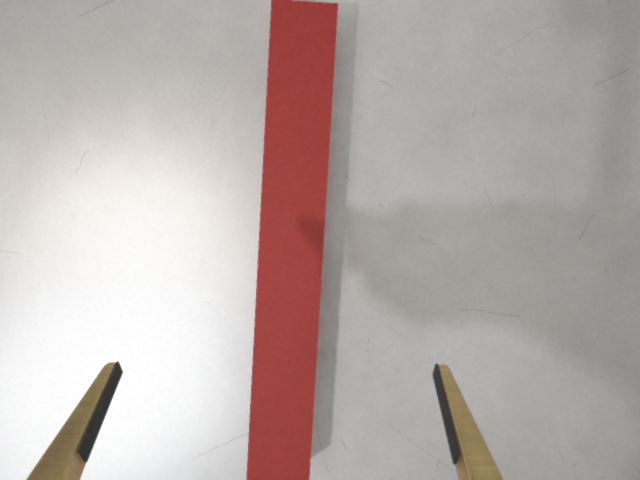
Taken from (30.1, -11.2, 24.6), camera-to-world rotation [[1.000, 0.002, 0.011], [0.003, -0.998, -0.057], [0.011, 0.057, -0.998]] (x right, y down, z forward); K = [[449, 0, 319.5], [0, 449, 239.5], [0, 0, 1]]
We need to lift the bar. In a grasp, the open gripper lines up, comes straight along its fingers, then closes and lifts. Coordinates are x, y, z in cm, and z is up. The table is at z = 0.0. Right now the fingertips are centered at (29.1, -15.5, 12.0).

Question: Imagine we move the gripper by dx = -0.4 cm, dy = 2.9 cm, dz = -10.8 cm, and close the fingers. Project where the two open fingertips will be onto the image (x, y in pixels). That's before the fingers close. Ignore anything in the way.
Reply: (200, 242) and (371, 244)

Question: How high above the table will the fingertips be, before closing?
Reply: 1.3 cm

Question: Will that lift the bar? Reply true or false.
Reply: true

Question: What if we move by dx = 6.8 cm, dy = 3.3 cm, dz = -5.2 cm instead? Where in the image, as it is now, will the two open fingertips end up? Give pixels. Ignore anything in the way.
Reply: (348, 241) and (570, 243)

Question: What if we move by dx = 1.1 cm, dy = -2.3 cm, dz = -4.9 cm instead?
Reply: (204, 380) and (427, 382)

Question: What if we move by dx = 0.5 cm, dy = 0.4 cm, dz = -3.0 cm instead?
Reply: (171, 326) and (424, 329)

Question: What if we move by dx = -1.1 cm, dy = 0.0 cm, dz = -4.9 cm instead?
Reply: (146, 324) and (372, 326)

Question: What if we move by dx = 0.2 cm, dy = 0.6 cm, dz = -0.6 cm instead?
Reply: (136, 341) and (436, 344)
